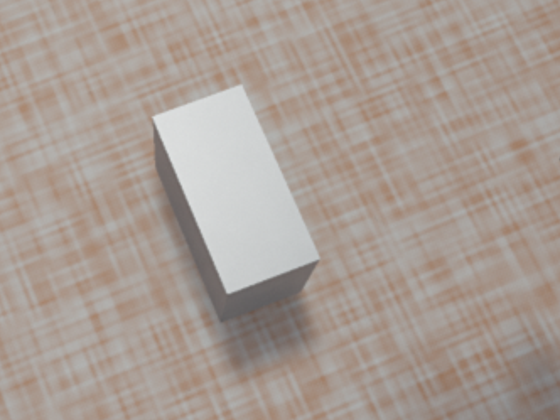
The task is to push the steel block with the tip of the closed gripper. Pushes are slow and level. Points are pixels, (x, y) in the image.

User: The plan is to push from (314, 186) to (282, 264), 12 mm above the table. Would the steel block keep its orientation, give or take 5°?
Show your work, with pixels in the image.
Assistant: In the image, it goes mostly down.
The center of mass is at (230, 208). Projected to the push's height, it's at (229, 215).
The push's line passes right of the center of mass.
Pushing down, right of the center of mass, turns it clockwise.
Answer: No
